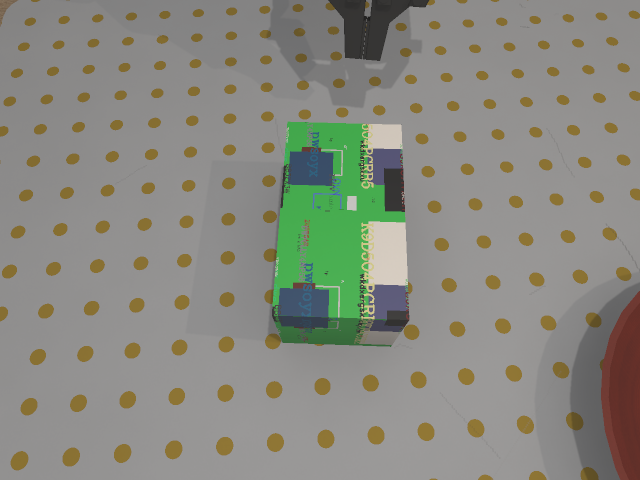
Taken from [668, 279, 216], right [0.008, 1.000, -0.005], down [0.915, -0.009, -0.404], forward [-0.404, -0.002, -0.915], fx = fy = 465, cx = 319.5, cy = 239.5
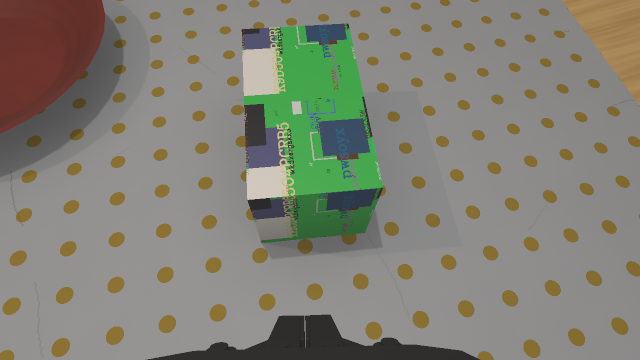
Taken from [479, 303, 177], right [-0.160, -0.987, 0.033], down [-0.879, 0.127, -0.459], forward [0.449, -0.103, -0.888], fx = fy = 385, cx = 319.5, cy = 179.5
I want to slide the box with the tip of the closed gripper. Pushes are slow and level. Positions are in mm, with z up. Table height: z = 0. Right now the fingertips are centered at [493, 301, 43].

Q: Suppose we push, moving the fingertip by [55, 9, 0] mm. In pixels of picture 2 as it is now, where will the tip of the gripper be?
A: [261, 184]

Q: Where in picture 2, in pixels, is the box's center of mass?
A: [304, 133]

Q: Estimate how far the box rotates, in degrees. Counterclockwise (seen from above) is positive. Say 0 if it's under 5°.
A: -8

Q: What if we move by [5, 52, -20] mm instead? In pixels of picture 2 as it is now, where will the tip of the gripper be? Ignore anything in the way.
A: [160, 346]

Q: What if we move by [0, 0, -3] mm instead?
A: [305, 331]

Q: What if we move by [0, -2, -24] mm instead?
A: [309, 336]

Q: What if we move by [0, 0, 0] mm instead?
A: [303, 330]
